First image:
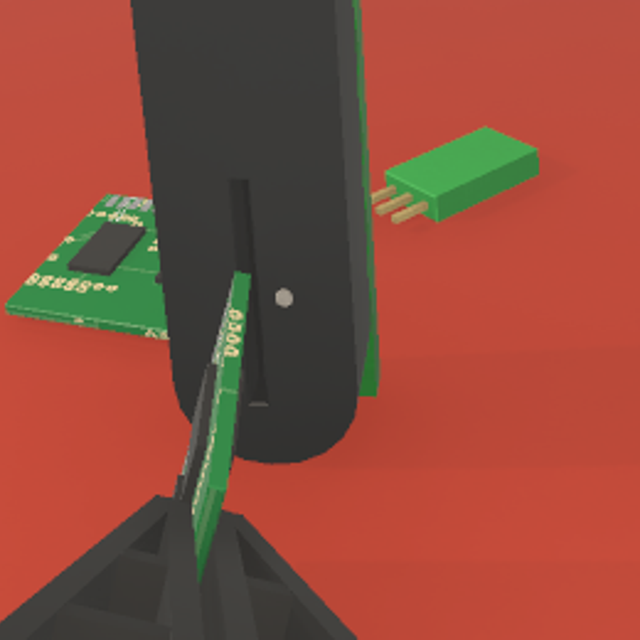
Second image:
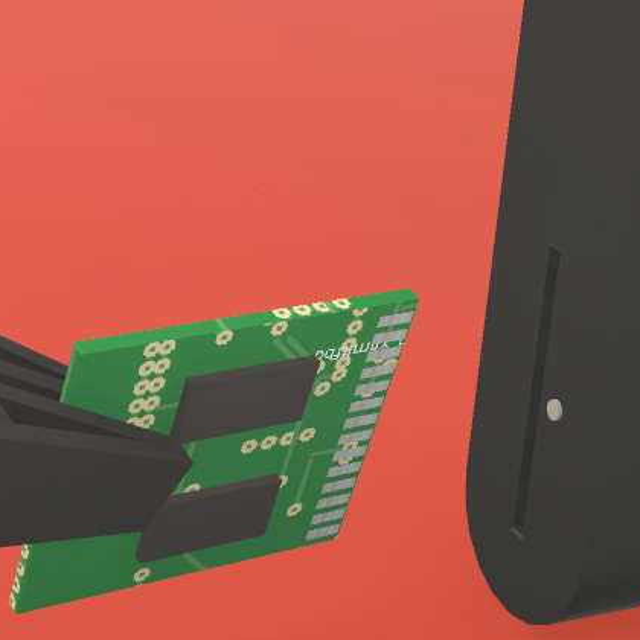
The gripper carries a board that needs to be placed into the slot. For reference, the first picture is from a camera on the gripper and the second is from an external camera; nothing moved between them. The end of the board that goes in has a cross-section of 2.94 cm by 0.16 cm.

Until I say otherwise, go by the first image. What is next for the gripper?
Tilt the board's back end 6° left, pivoting on its leading end. Turn it 17° counterclockwise, as seen from its back end. Shift the board 0.8 mm right and 1.2 mm to the near side. Then guide it straight in.
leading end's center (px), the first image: (212, 388)
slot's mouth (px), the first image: (249, 295)
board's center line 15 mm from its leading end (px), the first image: (199, 480)
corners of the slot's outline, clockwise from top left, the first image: (230, 180), (247, 180), (267, 404), (250, 403)
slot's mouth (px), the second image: (534, 393)
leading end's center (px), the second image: (374, 417)
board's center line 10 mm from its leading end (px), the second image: (282, 435)
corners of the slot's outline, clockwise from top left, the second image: (547, 244), (558, 252), (520, 535), (510, 527)
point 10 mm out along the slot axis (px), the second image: (444, 405)
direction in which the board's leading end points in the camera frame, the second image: [0.75, -0.14, 0.65]
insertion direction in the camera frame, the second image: [0.82, -0.09, 0.57]
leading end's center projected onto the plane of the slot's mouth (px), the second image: (526, 396)
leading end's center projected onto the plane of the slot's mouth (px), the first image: (239, 301)
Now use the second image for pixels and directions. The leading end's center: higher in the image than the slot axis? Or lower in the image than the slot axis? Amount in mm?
0.3 mm lower
